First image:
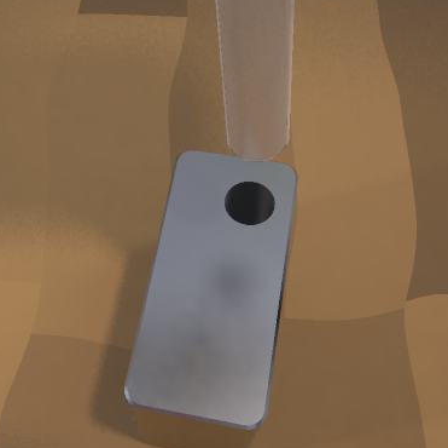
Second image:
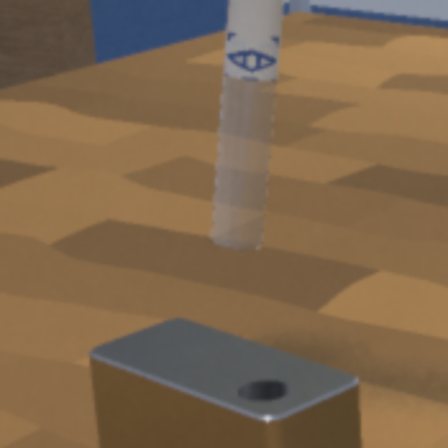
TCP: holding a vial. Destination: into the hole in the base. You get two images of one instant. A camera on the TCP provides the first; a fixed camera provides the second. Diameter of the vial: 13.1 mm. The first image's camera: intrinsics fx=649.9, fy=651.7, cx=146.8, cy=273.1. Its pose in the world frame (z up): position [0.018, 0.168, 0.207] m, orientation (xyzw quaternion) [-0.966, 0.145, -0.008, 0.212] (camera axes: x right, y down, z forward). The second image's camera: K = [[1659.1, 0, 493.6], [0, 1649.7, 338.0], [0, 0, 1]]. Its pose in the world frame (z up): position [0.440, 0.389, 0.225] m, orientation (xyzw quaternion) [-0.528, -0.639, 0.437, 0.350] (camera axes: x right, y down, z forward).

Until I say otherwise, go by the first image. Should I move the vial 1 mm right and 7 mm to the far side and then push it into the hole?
No. Swing the vial's top 7.7° right and 4.0° to the near side, pivoting on its tip. Then make that move, and slide it straight in.
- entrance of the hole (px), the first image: [249, 202]
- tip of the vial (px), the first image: [258, 140]
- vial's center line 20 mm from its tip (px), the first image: [256, 69]
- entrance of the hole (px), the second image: [264, 390]
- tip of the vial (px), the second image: [236, 244]
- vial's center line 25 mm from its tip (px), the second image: [244, 149]
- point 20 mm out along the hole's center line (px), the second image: [258, 319]
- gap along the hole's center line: 39 mm
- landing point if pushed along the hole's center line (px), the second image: [247, 382]
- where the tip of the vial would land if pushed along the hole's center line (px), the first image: [242, 226]
